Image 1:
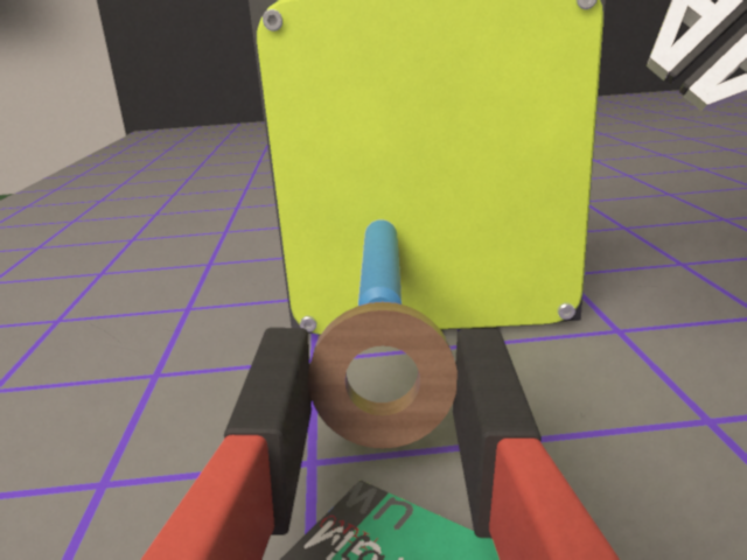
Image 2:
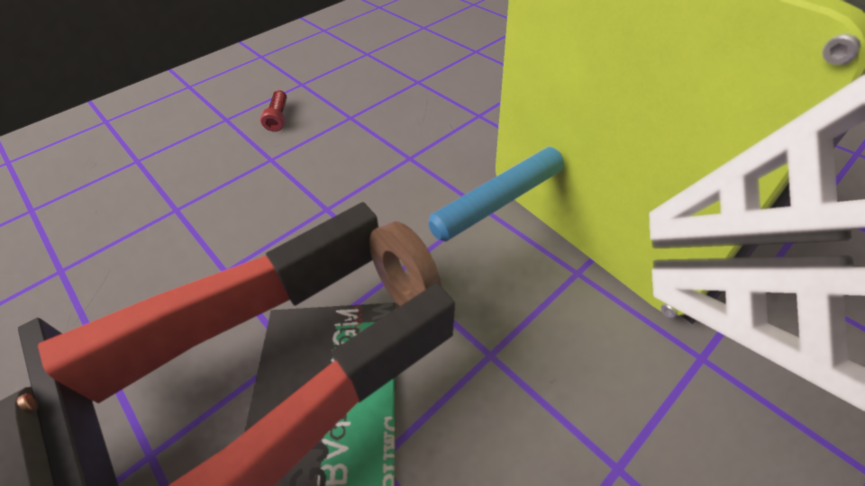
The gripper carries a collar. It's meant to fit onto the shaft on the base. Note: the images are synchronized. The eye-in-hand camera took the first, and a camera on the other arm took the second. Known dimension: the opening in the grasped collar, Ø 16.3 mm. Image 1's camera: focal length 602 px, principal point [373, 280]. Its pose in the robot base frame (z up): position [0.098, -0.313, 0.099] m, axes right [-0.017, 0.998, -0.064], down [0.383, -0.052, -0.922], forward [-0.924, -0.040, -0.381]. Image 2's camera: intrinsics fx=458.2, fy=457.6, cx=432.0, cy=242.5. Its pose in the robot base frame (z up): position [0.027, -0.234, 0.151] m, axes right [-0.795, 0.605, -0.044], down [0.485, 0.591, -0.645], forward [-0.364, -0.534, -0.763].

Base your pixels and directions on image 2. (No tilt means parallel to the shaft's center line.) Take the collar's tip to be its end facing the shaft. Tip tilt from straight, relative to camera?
7° away from the camera.
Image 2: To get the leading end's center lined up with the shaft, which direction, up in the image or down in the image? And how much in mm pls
up, 6 mm
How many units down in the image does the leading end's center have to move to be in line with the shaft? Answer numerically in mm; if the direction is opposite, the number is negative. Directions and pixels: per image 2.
-6
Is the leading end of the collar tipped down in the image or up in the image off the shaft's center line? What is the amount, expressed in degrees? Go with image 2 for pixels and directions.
down, 3 degrees
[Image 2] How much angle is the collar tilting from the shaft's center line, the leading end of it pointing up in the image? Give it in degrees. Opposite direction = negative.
-3
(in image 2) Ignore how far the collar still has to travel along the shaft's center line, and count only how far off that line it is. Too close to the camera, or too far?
Too far.
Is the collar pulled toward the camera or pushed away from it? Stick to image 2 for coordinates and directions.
pushed
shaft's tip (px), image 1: [379, 310]
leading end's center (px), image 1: [382, 369]
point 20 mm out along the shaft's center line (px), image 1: [379, 352]
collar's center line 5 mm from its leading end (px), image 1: [382, 378]
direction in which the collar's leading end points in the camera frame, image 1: [0.00, -0.25, 0.97]
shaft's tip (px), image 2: [434, 230]
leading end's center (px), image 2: [411, 264]
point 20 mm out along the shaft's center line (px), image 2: [384, 260]
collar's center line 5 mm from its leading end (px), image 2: [399, 270]
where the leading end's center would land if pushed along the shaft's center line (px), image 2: [435, 249]
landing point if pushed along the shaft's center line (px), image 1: [382, 347]
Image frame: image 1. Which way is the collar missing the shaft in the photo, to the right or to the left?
It's missing it to the right.
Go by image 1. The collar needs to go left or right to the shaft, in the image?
Left
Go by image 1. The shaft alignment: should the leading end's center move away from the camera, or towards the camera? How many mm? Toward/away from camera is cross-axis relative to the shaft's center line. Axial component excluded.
towards, 10 mm
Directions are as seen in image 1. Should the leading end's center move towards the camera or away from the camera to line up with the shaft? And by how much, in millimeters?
towards, 10 mm
